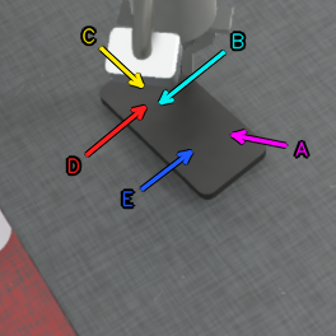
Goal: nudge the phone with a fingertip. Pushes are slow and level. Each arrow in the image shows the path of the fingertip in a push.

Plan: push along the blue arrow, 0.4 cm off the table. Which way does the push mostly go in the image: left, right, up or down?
right

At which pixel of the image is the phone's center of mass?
(181, 122)

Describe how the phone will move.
It slides, and turns counterclockwise by about 15° (seen from above).
